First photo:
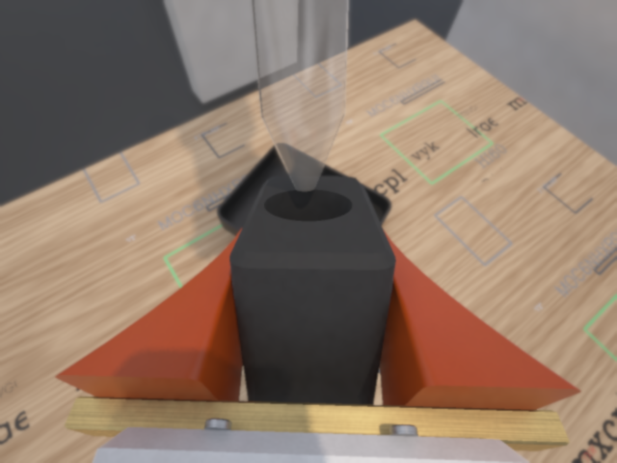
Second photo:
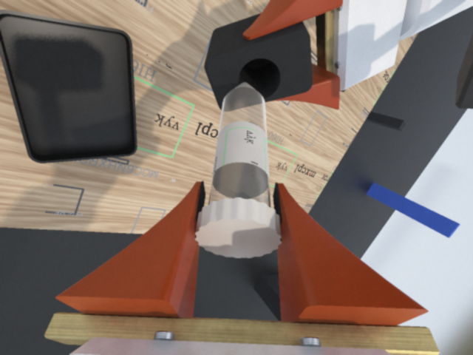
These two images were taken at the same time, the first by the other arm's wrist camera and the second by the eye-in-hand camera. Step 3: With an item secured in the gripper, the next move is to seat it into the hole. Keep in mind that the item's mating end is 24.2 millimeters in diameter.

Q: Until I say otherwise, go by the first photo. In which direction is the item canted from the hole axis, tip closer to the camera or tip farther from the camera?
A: Closer

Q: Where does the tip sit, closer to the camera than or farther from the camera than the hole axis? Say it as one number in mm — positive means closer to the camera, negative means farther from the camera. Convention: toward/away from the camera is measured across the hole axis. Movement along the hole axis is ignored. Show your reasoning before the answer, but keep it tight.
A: The first photo: tip at [305, 188], hole at [308, 203]
The second photo: tip at [244, 87], hole at [259, 80]
Let g be the gap along the axis, d the offset away from the first photo's camera, and s the offset to the right in the first photo
s ≈ -0.9 mm
In the first photo it looks 4.7 mm out along the axis: 0.93 g + 0.36 d = 4.7
In the second photo it looks -9.4 mm across the axis (right is positive): -0.99 d - 0.14 s = -9.4
Solving: g = 1.3 mm, d = 9.6 mm
Answer: -9.6

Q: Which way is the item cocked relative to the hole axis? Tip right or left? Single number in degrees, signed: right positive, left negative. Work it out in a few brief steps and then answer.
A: Tip at [305, 188]
30 mm back along its center line: [302, 82]
If it were straight, that would be at [305, 82]
The difference has a component of 3.0 px left
At about 3.65 px/mm, that's 3.0 / 3.65 = 0.8 mm
Its rear end leans asin(0.8 / 30) = 2° that way, so its tip points right
Answer: 2
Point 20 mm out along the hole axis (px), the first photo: [308, 131]
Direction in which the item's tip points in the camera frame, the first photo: [0.03, 0.90, 0.43]
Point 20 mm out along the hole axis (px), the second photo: [260, 97]
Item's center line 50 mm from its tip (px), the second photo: [242, 140]
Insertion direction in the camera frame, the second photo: [0.04, -0.75, 0.66]
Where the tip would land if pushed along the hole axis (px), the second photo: [244, 86]
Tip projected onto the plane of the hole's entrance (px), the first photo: [305, 192]
